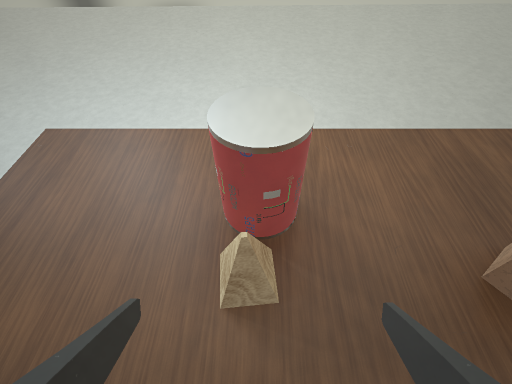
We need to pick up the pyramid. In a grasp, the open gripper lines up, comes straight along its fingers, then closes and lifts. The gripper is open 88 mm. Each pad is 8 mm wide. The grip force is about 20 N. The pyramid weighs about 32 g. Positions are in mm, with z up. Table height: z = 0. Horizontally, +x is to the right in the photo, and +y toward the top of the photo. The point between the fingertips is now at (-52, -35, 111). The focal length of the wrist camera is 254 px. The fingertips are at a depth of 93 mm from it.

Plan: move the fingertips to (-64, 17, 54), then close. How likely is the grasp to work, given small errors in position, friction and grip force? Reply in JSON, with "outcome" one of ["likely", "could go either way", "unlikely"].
{"outcome": "could go either way"}

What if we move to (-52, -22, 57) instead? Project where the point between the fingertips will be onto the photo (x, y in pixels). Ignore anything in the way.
(259, 312)

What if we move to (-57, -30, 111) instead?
(244, 293)

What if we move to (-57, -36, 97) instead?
(247, 320)
